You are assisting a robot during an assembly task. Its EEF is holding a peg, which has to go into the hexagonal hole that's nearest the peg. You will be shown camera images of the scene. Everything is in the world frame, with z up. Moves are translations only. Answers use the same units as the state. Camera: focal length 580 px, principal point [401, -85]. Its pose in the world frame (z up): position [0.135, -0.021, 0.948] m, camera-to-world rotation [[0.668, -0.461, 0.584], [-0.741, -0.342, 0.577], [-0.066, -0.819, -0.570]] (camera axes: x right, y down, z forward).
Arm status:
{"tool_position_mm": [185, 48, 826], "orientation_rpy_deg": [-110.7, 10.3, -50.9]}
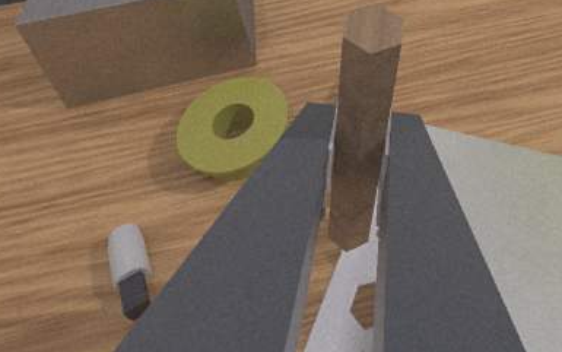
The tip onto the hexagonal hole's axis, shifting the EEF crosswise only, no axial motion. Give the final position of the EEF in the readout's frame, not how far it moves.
[184, 43, 826]
